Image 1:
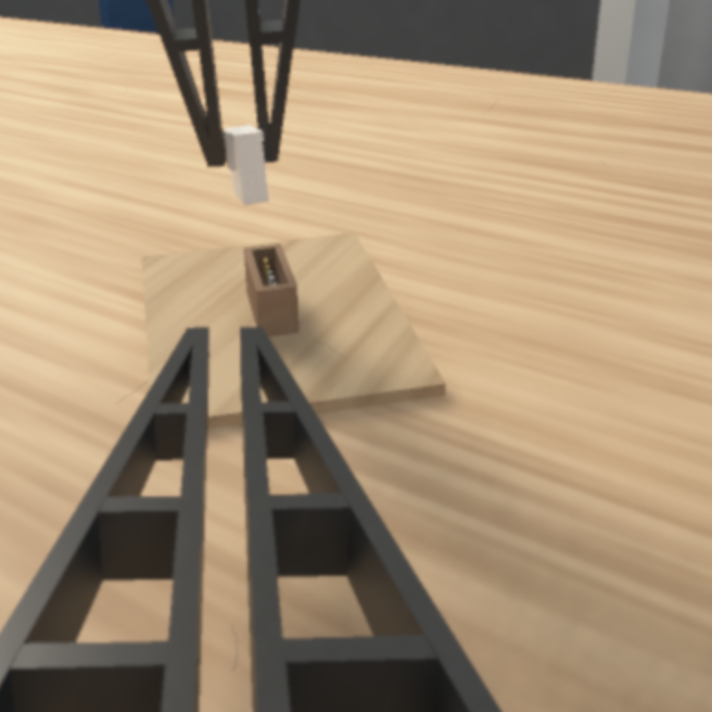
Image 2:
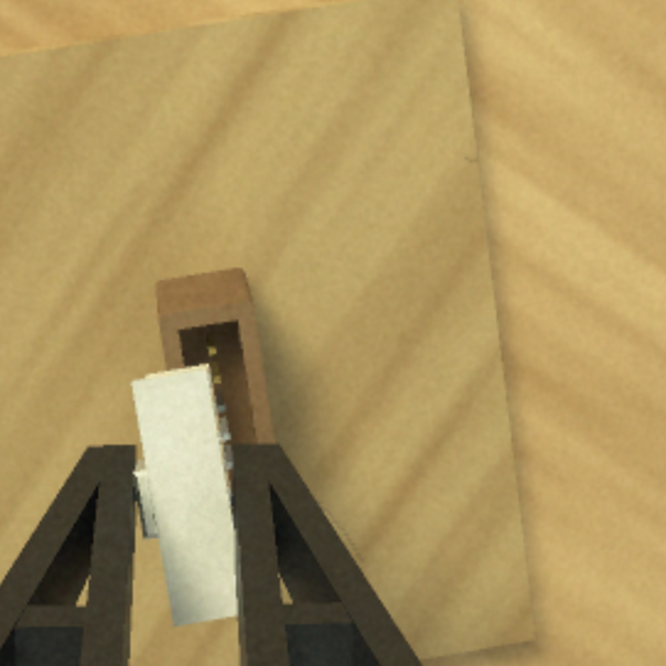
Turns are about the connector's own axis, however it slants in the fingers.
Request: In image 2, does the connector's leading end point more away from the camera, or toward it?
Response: Away
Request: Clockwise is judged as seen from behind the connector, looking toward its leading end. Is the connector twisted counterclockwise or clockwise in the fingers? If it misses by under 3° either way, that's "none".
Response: Counterclockwise
